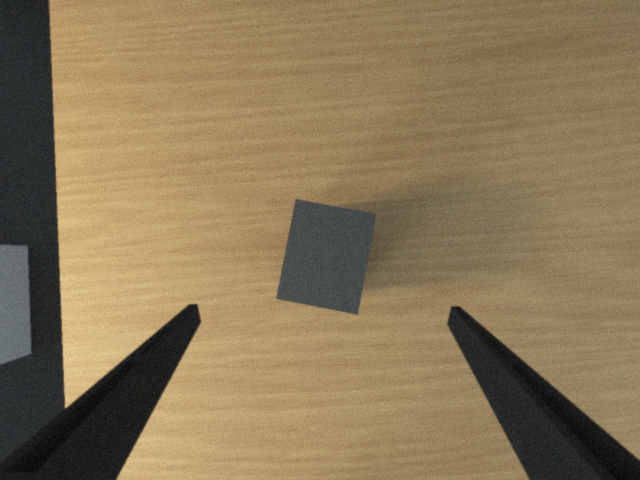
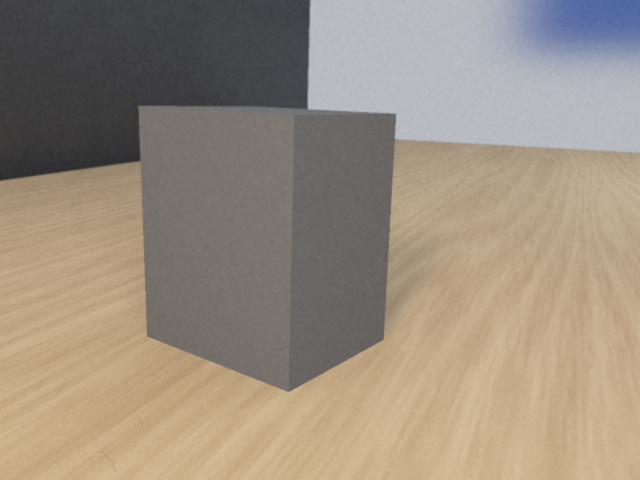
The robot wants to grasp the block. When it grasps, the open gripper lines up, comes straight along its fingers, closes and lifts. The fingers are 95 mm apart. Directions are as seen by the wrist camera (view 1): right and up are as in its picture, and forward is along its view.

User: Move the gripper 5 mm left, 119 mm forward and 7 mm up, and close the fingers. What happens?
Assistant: It's held firmly, and lifts cleanly.

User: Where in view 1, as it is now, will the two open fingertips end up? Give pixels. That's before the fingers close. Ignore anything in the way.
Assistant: [257, 264] and [373, 265]

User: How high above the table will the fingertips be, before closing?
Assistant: 78 mm

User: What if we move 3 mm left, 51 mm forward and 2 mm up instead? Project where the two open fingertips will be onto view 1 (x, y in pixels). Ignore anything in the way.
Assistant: [234, 286] and [401, 287]

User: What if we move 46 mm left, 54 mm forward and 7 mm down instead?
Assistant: [162, 300] and [325, 301]

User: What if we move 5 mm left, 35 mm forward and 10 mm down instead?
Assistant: [220, 314] and [406, 316]

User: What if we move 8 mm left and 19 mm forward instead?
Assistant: [200, 301] and [411, 303]

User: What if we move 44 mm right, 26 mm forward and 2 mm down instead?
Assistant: [314, 302] and [514, 303]

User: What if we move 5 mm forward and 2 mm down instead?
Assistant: [205, 313] and [442, 315]

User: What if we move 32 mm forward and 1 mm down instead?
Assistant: [227, 297] and [418, 298]

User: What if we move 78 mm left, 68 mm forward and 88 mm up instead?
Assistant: [125, 146] and [274, 146]
